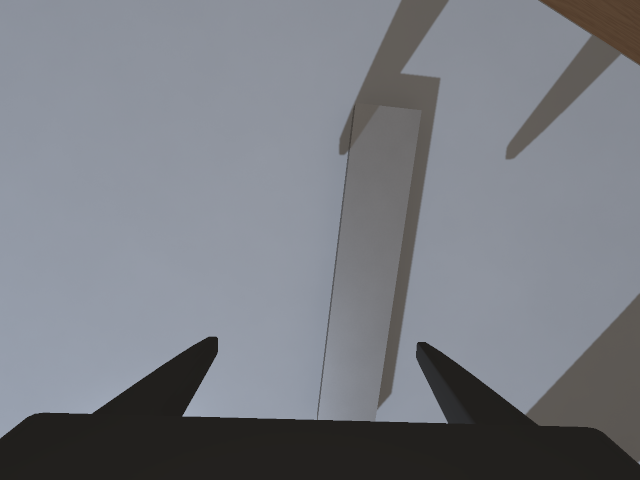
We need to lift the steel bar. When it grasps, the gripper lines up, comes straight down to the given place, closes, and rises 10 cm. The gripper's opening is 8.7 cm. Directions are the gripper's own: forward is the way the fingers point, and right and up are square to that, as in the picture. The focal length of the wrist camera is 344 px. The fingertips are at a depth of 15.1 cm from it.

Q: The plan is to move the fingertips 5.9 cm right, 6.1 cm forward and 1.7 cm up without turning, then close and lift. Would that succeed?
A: No

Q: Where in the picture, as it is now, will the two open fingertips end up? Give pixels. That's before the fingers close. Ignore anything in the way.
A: (345, 273) and (488, 277)

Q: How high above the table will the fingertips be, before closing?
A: 0.3 cm
